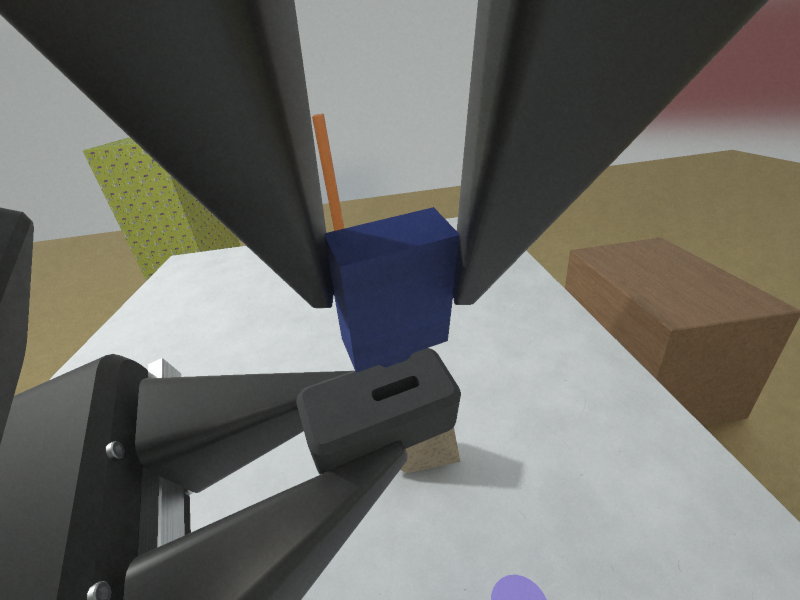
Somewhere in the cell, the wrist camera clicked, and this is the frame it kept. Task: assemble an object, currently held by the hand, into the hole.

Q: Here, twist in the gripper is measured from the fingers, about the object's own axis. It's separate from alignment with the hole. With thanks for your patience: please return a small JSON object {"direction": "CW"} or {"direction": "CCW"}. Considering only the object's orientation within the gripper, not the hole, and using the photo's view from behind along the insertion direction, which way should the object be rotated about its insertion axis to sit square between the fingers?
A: {"direction": "CW"}
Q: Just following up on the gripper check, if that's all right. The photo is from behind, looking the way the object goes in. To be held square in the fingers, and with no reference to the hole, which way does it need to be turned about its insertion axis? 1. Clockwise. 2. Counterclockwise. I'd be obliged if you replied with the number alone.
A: 1
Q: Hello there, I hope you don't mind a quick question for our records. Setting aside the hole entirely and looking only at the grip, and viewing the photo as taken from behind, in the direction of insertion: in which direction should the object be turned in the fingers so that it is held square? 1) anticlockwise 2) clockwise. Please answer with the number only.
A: 2
